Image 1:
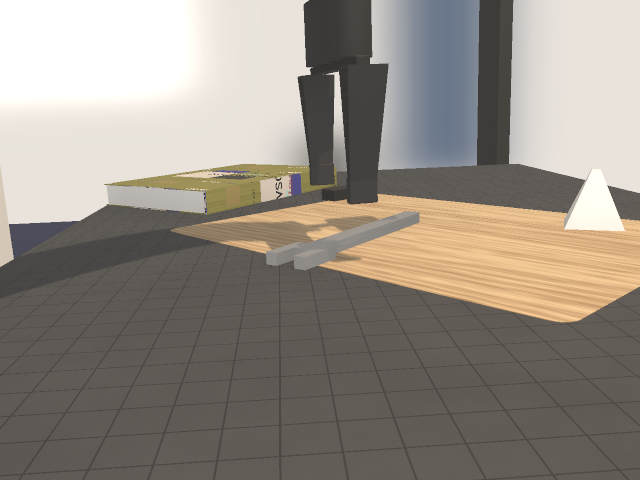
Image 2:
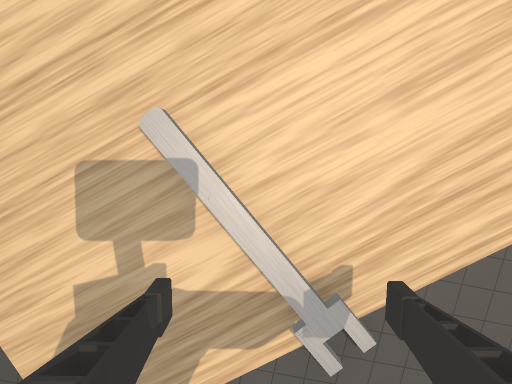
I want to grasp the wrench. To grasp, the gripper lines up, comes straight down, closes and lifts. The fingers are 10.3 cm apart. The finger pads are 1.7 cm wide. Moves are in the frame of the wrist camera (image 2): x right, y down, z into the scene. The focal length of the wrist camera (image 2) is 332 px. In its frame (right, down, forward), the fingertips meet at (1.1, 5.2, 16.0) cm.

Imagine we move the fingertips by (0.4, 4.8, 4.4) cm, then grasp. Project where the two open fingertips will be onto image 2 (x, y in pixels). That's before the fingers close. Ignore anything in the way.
(196, 353) and (364, 356)

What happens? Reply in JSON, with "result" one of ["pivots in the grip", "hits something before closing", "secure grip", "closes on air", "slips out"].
{"result": "hits something before closing"}
